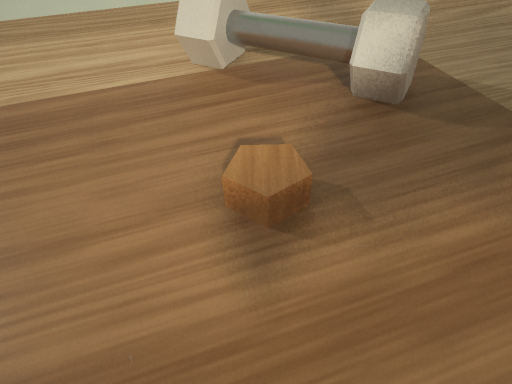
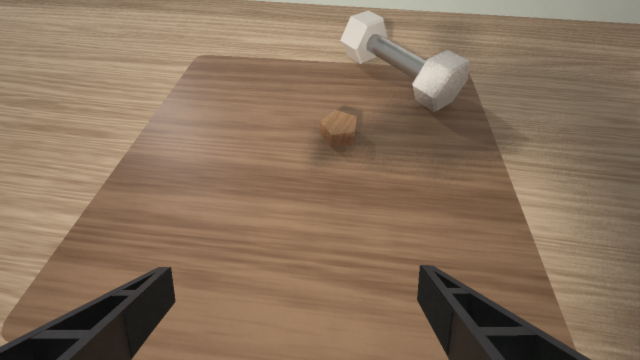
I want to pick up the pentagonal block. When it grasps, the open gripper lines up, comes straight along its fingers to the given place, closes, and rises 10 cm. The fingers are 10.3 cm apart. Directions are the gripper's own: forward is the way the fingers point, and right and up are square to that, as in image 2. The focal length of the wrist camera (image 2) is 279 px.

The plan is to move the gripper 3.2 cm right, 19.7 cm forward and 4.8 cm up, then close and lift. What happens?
It's held firmly, and lifts cleanly.
